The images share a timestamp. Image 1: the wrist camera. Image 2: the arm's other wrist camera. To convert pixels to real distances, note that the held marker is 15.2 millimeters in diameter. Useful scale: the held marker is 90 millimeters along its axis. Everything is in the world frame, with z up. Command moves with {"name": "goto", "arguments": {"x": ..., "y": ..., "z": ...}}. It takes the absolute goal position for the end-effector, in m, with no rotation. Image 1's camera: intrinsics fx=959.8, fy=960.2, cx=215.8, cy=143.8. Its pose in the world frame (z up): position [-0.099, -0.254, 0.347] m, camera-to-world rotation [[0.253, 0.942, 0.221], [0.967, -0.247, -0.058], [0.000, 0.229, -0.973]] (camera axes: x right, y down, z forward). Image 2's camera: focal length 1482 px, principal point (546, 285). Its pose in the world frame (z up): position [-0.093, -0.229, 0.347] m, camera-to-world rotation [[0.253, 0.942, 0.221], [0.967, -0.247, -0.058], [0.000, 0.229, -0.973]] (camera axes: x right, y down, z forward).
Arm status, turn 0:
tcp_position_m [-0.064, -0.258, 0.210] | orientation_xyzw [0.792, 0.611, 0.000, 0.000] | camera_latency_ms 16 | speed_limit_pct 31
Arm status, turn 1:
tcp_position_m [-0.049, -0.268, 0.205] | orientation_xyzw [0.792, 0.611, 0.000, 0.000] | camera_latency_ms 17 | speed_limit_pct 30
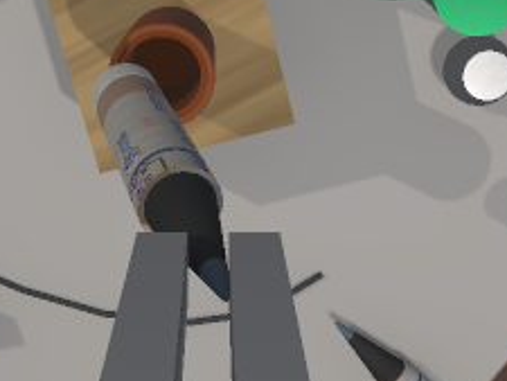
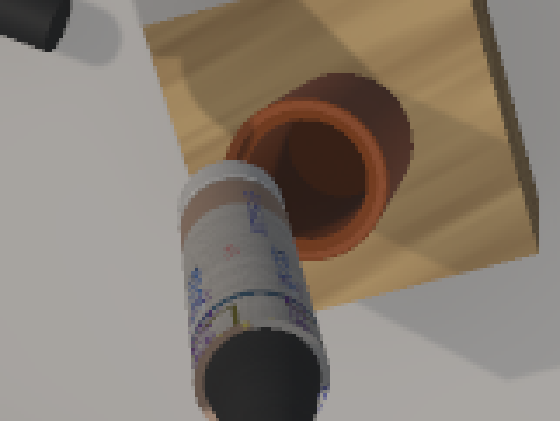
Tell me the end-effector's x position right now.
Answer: -0.049 m
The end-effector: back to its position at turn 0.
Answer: {"name": "goto", "arguments": {"x": -0.064, "y": -0.258, "z": 0.210}}
